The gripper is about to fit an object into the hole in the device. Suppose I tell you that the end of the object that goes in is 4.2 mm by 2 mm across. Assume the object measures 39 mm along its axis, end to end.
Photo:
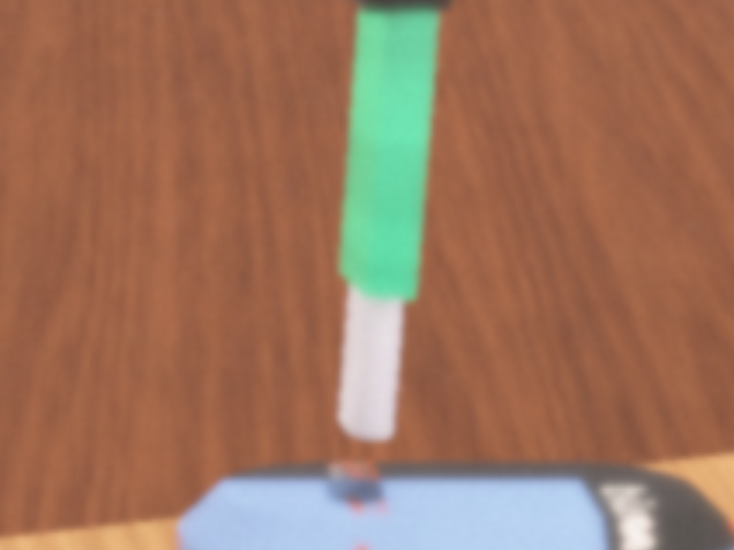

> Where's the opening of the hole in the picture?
(354, 490)
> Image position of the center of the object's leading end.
(365, 428)
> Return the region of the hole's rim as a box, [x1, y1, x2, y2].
[325, 477, 384, 504]
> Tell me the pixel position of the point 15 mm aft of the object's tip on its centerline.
(390, 108)
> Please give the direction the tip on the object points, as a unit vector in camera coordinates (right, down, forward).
[-0.06, 0.98, 0.17]
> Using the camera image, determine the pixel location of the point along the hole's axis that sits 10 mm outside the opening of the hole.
(356, 275)
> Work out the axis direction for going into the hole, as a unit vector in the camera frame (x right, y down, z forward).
[0.00, 0.99, 0.17]
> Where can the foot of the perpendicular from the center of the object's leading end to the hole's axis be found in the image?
(355, 441)
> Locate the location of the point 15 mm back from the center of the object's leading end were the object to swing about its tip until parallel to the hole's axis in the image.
(369, 107)
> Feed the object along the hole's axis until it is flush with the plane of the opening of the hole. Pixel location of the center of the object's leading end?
(364, 476)
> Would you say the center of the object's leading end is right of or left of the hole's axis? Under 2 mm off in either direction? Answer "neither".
neither
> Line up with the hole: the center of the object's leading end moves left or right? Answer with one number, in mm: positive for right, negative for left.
0
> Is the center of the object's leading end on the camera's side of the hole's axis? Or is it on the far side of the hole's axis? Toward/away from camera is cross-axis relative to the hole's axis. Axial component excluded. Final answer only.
Far side
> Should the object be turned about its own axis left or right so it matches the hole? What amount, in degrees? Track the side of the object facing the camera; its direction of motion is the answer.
Left, 7°
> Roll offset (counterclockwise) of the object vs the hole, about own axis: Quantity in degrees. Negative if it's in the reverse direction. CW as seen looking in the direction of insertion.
7
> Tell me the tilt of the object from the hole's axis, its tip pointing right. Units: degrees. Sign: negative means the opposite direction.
-4
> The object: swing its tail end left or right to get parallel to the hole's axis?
Left
